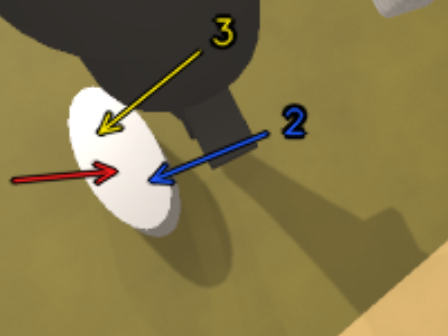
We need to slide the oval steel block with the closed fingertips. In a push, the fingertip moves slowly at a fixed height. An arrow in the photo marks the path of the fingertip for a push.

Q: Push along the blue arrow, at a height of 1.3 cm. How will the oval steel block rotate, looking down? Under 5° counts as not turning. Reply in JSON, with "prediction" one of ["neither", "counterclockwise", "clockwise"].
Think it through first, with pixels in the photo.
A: The push goes from [266, 133] to [152, 180].
In the photo, it goes mostly left.
The center of mass is at [127, 165]. Projected to the push's height, it's at [130, 168].
The push's line passes below the center of mass.
Pushing left, below the center of mass, turns it clockwise.
Answer: {"prediction": "clockwise"}
